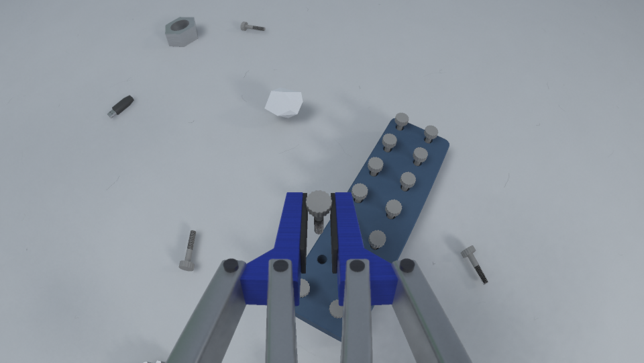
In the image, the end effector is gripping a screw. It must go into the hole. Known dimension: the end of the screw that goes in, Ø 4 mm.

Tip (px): (318, 230)
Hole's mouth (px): (322, 258)
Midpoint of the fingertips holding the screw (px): (319, 204)
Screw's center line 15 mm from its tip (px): (318, 214)
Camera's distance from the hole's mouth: 20.5 cm
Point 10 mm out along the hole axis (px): (322, 252)
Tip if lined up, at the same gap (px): (323, 218)
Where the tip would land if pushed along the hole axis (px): (318, 268)
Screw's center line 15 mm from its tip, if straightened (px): (318, 214)
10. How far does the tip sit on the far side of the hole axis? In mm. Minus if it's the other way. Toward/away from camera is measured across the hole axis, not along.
-6
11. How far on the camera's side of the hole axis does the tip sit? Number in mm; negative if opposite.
6
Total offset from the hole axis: 6 mm
